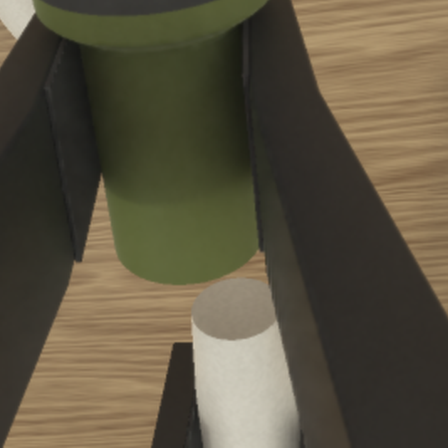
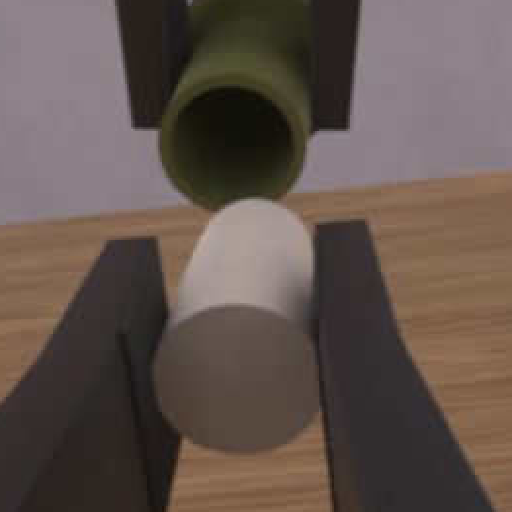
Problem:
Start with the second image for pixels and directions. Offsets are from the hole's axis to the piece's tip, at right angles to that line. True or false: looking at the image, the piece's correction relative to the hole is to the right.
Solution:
False

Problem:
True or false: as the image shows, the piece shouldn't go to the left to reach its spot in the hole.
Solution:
False

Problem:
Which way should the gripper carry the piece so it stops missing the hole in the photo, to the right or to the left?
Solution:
It should carry it to the left.

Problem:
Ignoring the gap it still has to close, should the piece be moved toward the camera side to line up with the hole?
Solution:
Yes

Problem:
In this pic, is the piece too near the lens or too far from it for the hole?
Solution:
Too far

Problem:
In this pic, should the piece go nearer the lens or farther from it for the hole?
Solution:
Nearer
